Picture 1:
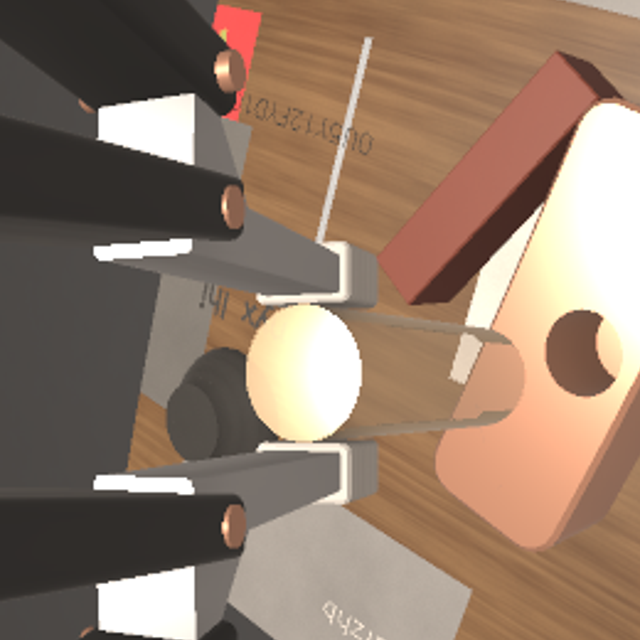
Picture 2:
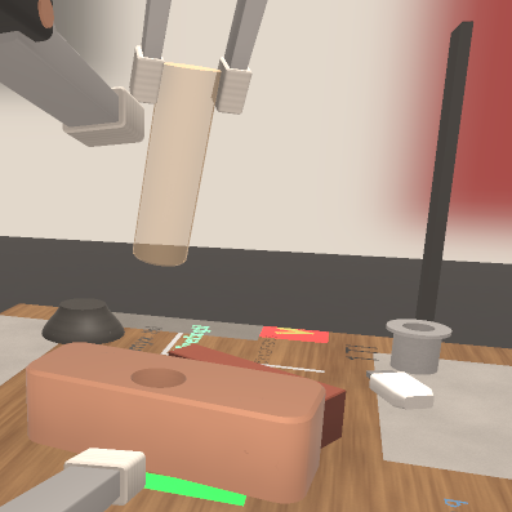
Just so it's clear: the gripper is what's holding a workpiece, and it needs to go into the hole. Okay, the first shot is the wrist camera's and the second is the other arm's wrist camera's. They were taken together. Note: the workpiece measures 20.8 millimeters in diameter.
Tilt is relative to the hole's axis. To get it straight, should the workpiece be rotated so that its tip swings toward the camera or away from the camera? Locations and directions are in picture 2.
Toward the camera
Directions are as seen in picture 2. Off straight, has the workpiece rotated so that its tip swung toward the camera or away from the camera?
Away from the camera
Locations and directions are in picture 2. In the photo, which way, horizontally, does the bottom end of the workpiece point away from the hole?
Left
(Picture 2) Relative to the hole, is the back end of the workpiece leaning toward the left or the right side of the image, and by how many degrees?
Toward the right side, 8 degrees
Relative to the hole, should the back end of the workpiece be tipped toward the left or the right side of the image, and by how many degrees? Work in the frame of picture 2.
Toward the left side, 8 degrees
